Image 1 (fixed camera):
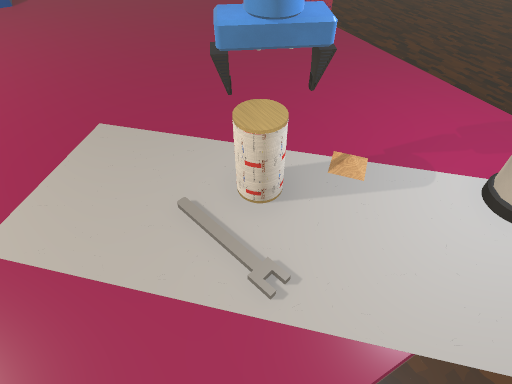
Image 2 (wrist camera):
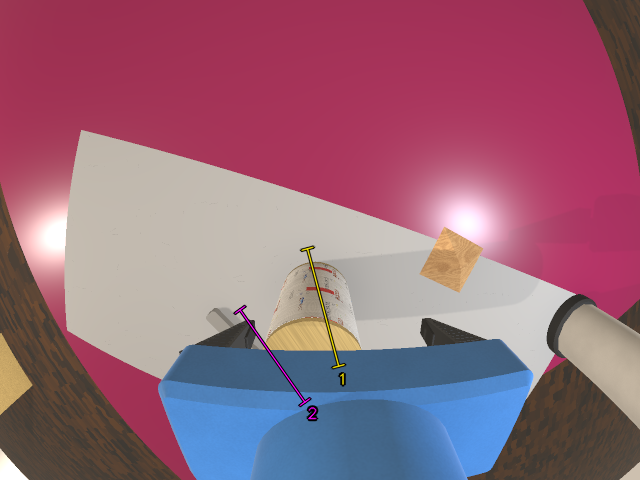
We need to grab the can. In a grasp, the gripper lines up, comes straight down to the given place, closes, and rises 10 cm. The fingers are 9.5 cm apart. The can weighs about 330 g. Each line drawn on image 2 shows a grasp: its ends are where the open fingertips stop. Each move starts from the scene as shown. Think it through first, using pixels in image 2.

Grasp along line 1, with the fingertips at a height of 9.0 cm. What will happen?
Open fingertips: (307, 248) and (338, 366)
Way in: a finger hits the can at (334, 394).
Answer: A finger hits the can on the way in.

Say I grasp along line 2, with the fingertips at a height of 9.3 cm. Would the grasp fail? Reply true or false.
Open fingertips: (240, 309) and (304, 402)
Way in: clear.
The fingers overlap it by 2.9 cm from their tips.
They meet a corner or a slope.
That's too steep for friction to hold.
Answer: true
